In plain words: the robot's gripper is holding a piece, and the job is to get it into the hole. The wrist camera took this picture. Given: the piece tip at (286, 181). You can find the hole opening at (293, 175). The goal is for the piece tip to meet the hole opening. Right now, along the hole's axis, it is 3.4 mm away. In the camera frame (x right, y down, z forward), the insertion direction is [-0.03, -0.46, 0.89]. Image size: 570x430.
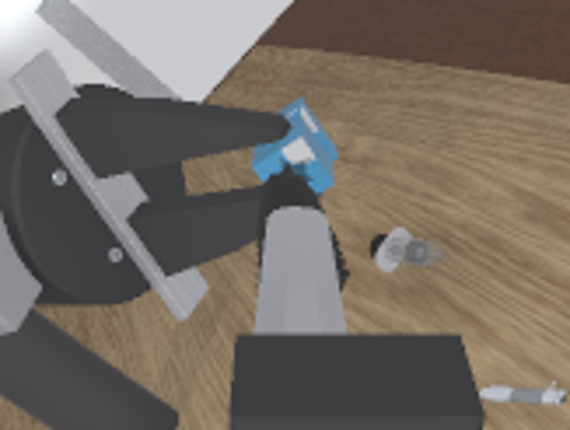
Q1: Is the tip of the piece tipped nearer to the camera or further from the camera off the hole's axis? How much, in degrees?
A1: further, 10 degrees
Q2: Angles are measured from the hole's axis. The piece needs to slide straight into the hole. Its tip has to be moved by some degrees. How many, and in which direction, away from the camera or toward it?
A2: 10 degrees, toward the camera.
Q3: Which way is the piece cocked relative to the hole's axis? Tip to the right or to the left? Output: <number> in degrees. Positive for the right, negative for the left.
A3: -2
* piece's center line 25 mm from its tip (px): (290, 206)
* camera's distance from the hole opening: 21.7 cm
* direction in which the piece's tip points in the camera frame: [-0.07, -0.30, 0.95]
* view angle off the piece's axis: 14 degrees
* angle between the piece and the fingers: 10 degrees
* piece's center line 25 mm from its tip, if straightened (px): (286, 224)
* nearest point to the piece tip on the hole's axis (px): (293, 181)
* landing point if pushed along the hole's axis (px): (286, 175)
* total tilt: 10 degrees
